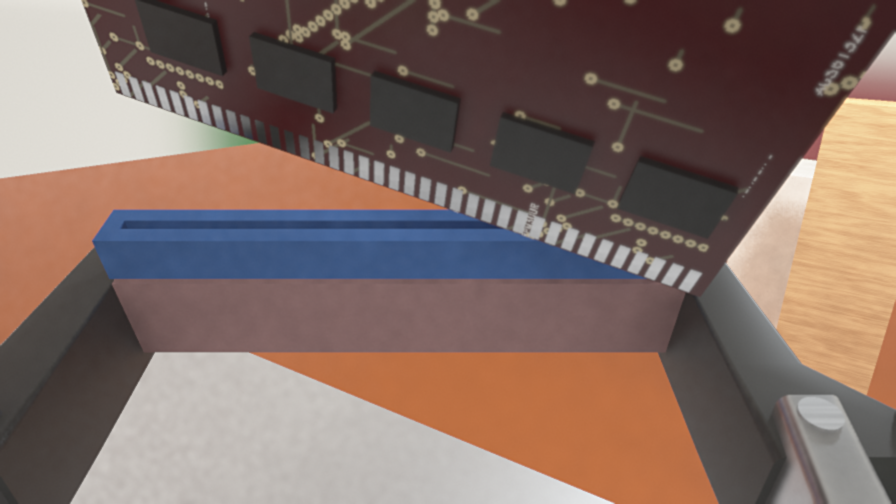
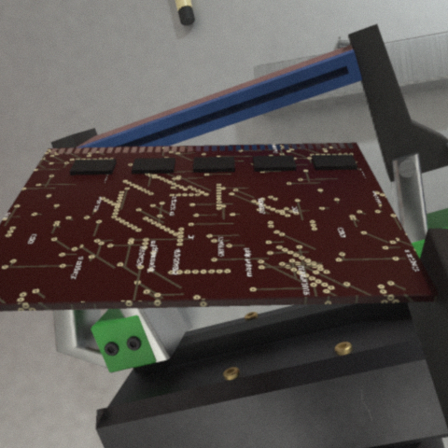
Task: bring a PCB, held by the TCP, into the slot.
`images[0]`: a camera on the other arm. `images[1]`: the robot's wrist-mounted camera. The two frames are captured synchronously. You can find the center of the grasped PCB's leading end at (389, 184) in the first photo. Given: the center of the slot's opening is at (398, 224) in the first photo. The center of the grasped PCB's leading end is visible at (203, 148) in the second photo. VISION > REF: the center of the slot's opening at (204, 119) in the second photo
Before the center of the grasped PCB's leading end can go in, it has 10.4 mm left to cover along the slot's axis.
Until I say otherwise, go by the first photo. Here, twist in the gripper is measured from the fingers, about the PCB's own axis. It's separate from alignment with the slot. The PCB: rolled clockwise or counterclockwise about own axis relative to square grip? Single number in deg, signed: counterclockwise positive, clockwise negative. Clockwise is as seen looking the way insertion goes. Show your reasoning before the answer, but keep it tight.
Across its leading end, its midline runs from (131, 94) to (685, 287)
Square in the fingers, that would run from (139, 88) to (683, 297)
So it's rolled about 2° counterclockwise
=> 2

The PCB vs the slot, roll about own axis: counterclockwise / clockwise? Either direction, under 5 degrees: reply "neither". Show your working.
Across its leading end, its midline runs from (131, 94) to (685, 287)
Matched to the slot, that would run from (77, 159) to (680, 207)
So it's rolled about 20° clockwise
=> Clockwise

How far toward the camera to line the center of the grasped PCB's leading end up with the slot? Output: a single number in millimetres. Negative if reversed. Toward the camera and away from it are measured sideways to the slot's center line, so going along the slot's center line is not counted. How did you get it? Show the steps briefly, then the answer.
The first photo: leading end at (389, 184), slot at (398, 224)
The second photo: leading end at (203, 148), slot at (204, 119)
Let g be the gap along the axis, d the offset away from the first photo's camera, and s the offset to the right in the first photo
s ≈ -0.9 mm
In the first photo it looks 5.0 mm out along the axis: 0.79 g + 0.61 d = 5.0
In the second photo it looks 4.7 mm across the axis (right is positive): -0.94 d + 0.33 s = 4.7
Solving: g = 10.4 mm, d = -5.3 mm
=> -5.3

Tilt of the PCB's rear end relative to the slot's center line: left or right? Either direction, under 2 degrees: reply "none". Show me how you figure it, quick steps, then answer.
Leading end at (389, 184)
20 mm back along its center line: (395, 42)
If it were straight, that would be at (377, 22)
The difference has a component of 16.1 px right
At about 9.92 px/mm, that's 16.1 / 9.92 = 1.6 mm
Its rear end leans asin(1.6 / 20) = 5° that way, so its leading end points left
=> Right

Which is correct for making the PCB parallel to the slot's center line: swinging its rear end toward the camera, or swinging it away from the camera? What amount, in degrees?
12 degrees away

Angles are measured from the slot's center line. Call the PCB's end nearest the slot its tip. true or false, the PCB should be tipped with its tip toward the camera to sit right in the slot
true
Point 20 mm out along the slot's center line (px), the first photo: (390, 93)
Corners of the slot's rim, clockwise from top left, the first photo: (133, 220), (664, 220), (668, 229), (128, 229)
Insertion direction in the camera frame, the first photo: [0.00, 0.77, 0.64]
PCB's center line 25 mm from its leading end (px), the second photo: (200, 192)
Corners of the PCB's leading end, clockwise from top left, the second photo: (55, 147), (349, 142), (349, 148), (56, 153)
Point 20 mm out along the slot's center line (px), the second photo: (188, 135)
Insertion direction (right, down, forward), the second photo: [0.15, -0.37, 0.92]
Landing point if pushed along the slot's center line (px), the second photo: (210, 138)
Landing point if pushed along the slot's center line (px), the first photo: (394, 249)
